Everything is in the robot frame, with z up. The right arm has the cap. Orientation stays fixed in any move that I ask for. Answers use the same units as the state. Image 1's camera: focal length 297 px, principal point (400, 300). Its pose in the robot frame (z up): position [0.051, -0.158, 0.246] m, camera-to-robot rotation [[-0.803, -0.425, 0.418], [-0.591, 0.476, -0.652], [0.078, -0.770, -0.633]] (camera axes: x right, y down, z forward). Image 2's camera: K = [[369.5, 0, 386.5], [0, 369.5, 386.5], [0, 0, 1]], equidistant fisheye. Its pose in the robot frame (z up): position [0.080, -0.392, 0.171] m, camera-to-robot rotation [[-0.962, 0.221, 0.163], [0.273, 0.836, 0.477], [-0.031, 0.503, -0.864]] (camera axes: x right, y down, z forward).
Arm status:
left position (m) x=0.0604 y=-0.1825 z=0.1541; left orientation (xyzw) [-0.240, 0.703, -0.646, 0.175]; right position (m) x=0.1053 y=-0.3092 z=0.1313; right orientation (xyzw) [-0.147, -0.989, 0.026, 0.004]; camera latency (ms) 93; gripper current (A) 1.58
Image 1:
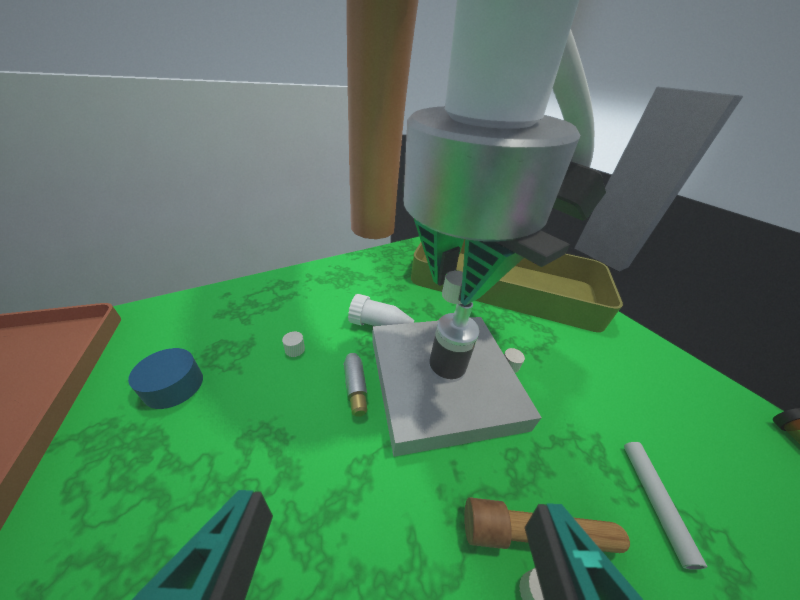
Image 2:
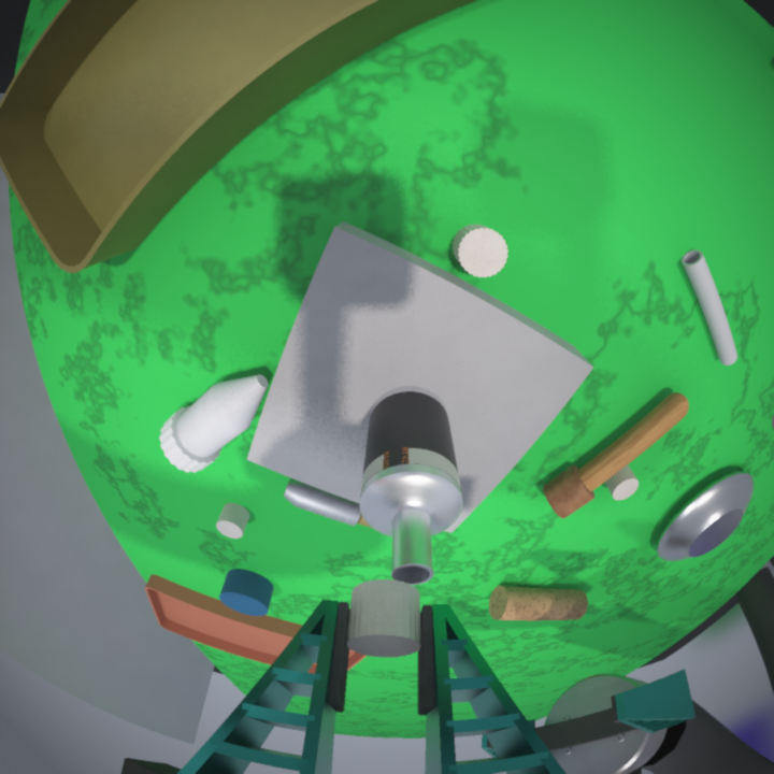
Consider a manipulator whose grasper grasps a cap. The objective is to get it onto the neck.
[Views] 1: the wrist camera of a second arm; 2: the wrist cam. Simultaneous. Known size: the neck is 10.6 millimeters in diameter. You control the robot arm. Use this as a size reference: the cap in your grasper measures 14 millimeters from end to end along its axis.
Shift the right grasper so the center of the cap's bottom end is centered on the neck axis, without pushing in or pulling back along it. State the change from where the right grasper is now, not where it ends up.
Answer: x=-0.0075 y=-0.0026 z=0.0000
